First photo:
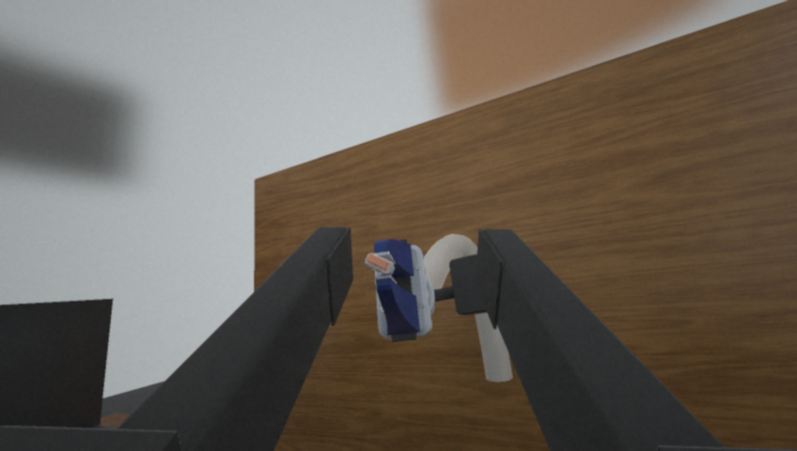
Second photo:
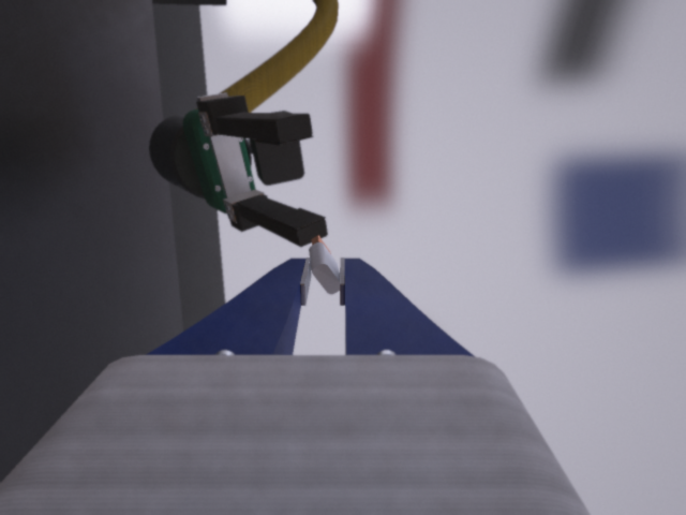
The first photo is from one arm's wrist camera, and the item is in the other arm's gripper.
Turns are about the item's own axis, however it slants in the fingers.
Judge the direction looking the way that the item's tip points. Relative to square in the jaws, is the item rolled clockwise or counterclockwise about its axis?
Counterclockwise
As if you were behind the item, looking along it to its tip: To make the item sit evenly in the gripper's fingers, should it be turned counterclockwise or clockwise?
Clockwise
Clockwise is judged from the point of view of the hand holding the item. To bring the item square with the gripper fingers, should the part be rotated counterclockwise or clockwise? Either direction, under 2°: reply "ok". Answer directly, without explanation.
Clockwise
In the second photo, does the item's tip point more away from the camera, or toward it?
Away
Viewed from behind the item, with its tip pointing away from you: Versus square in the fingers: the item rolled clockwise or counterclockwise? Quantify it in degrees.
Counterclockwise, 31°
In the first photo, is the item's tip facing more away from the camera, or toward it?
Toward
